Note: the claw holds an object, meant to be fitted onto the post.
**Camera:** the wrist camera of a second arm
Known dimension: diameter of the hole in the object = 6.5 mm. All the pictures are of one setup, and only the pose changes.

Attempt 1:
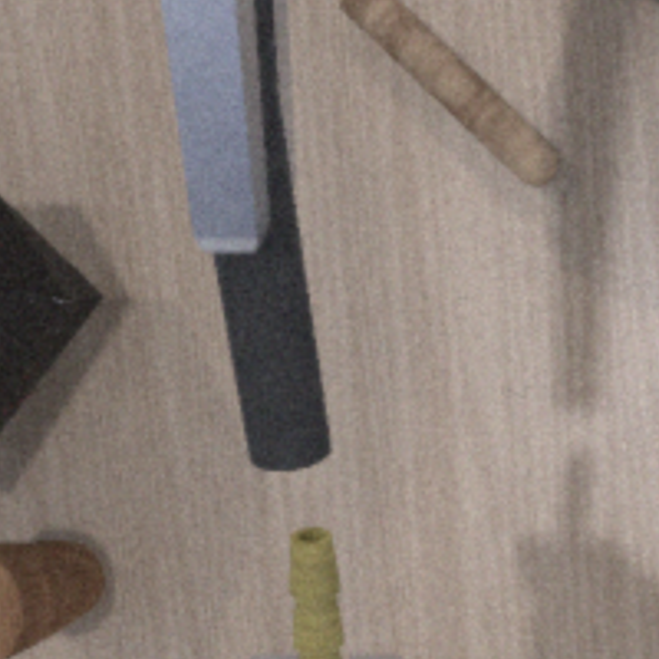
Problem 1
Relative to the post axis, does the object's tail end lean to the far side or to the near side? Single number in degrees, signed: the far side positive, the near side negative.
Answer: 1
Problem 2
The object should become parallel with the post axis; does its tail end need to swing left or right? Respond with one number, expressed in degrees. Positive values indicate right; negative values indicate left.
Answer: 4
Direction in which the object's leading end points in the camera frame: [0.08, 0.87, 0.48]

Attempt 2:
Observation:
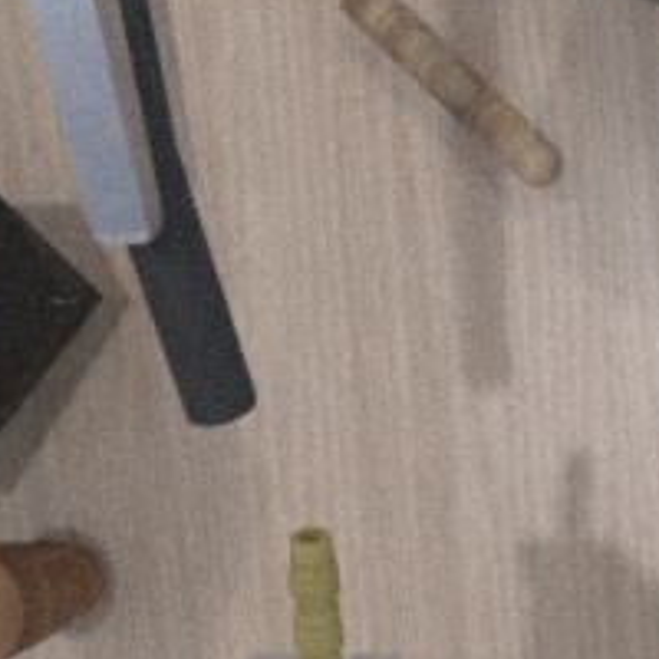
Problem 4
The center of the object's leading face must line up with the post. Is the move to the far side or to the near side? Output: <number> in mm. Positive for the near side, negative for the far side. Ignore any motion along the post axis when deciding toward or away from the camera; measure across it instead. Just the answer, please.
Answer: 25.6
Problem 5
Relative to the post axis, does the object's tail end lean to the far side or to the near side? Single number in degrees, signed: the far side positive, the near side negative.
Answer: -4
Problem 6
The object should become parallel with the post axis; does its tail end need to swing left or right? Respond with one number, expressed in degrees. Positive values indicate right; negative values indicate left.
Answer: 11
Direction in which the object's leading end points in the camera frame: [0.19, 0.80, 0.56]

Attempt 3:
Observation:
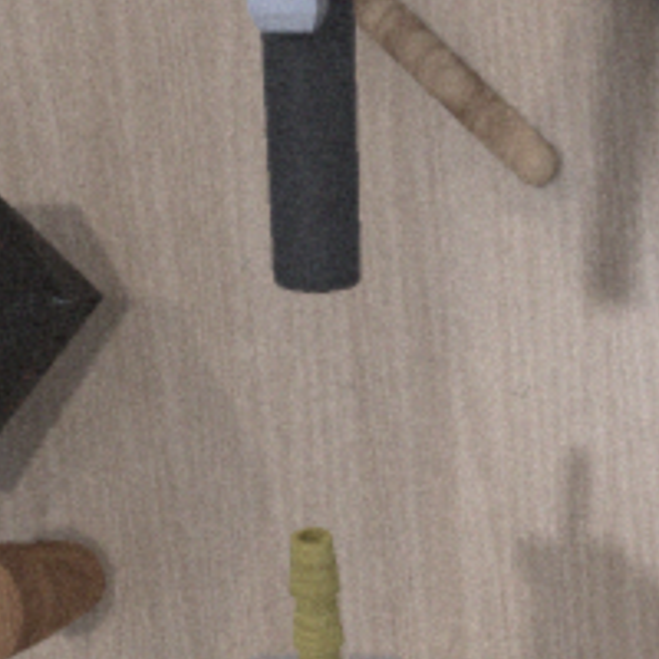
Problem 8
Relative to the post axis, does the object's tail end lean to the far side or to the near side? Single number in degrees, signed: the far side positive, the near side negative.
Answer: 2
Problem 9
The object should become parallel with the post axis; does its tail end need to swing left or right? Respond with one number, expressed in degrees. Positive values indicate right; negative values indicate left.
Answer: -2
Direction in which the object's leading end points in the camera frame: [-0.02, 0.89, 0.45]

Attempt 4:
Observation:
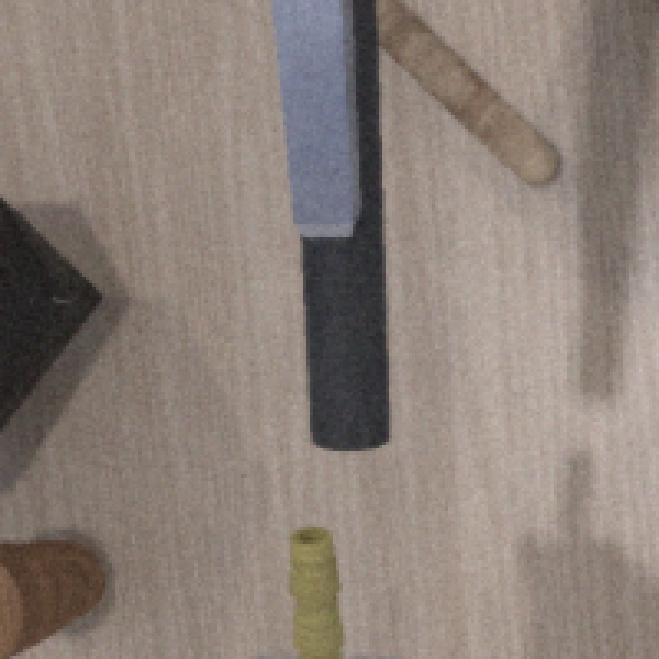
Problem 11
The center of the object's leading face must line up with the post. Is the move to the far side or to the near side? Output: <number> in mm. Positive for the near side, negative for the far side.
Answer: 6.7
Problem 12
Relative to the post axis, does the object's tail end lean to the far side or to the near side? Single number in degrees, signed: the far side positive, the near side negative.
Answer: 6
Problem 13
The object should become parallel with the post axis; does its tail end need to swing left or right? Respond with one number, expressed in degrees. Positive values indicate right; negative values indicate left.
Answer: -1
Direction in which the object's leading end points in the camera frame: [0.00, 0.92, 0.39]

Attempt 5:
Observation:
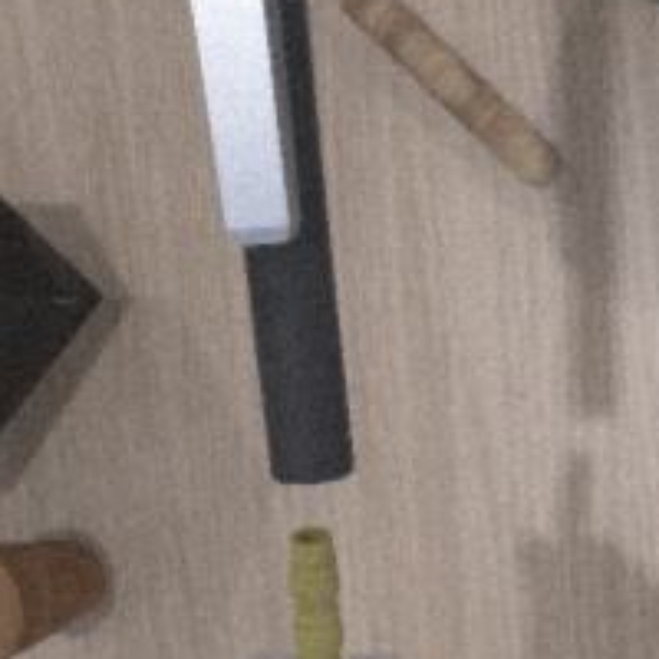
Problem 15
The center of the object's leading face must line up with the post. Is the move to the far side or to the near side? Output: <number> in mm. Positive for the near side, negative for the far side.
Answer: -3.1
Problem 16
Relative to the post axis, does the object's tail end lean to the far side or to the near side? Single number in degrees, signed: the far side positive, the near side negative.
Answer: 11
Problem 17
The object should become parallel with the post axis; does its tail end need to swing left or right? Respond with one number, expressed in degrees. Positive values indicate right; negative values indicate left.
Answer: 2
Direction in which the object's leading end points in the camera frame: [0.07, 0.95, 0.31]
